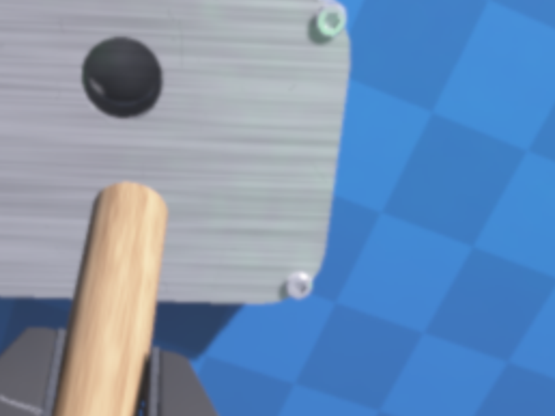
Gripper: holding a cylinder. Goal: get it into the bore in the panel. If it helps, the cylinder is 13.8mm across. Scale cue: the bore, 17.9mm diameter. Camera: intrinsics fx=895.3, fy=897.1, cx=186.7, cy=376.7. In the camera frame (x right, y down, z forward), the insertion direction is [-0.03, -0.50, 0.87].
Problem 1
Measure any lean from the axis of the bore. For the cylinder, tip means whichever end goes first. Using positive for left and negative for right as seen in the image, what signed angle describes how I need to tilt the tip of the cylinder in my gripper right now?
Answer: 6°

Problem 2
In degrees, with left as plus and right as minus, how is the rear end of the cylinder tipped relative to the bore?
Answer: +6°

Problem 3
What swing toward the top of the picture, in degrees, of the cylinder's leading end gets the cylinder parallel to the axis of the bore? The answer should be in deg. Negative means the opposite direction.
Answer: -22

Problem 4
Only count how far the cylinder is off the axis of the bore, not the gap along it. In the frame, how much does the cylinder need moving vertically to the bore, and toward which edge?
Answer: 14.4 mm, toward the top edge

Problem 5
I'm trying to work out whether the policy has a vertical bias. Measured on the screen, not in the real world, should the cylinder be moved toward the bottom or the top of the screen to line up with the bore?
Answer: Top

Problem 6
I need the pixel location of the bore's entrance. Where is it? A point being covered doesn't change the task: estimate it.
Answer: (121, 80)

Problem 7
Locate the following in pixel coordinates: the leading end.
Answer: (130, 212)

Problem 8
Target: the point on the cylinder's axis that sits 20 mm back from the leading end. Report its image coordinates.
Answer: (116, 291)

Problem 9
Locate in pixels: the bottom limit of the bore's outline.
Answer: (123, 121)

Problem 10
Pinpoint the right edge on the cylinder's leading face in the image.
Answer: (167, 214)

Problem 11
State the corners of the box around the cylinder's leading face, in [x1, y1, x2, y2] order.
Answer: [92, 182, 167, 240]

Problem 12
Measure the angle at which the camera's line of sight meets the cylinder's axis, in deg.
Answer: 42

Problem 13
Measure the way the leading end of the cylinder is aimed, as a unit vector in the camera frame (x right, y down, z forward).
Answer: [0.08, -0.78, 0.62]

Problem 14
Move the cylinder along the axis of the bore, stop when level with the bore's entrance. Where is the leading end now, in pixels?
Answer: (134, 146)

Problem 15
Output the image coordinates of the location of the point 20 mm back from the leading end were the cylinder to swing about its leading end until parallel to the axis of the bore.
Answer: (127, 254)

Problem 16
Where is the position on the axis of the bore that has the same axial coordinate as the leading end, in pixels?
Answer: (114, 133)
